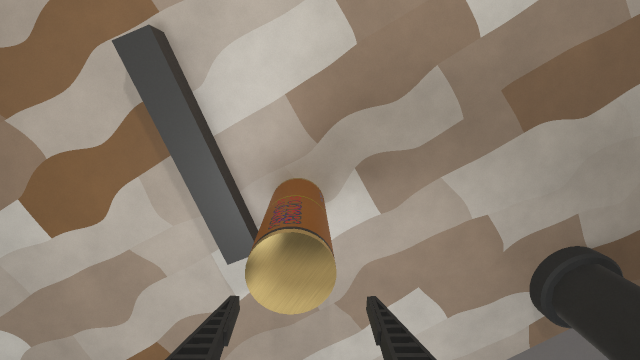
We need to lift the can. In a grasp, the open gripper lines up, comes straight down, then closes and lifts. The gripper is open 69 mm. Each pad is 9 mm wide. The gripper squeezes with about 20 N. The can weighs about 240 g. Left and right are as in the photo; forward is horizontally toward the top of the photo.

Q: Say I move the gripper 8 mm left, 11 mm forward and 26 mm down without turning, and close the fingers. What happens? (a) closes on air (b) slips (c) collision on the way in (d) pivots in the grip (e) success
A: e

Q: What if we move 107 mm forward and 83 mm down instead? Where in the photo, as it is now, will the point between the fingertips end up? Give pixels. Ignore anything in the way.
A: (303, 102)

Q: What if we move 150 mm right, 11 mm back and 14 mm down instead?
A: (546, 298)

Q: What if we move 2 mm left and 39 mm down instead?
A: (301, 266)

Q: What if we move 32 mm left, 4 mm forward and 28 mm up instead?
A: (232, 334)

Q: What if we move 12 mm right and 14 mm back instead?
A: (325, 323)

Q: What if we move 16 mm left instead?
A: (275, 303)

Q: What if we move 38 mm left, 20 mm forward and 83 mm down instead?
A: (256, 215)

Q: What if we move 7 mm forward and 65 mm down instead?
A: (304, 240)
